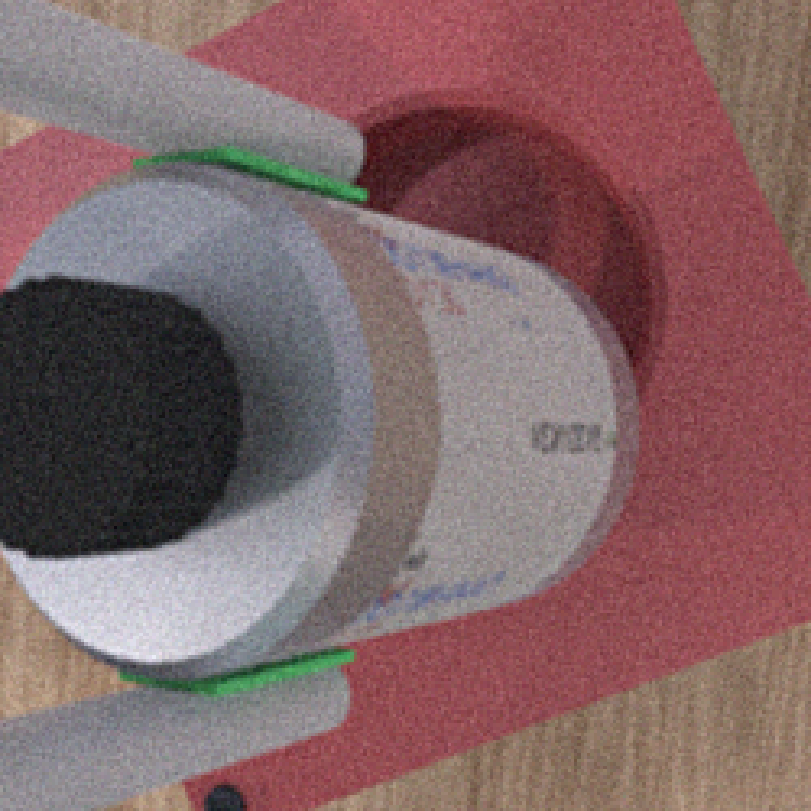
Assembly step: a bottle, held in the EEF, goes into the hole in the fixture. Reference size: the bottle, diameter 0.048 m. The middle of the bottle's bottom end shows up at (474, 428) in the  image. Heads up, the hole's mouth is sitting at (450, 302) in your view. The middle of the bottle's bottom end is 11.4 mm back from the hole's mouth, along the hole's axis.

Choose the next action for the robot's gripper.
Swing the bottle's back end 21.5° right and 4.8° down in the image, pivoting on its leading end. Move the bottle 4.6 mm left and 17.2 mm up in the image. Then slide it straight in.
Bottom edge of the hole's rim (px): (449, 497)
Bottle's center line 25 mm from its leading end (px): (380, 425)
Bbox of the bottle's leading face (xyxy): [339, 267, 629, 589]
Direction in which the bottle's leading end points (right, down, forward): [0.54, 0.02, 0.84]
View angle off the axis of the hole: 6.3°
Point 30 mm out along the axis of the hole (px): (423, 299)
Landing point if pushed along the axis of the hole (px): (481, 421)
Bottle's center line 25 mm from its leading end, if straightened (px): (454, 446)
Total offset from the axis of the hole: 17.8 mm
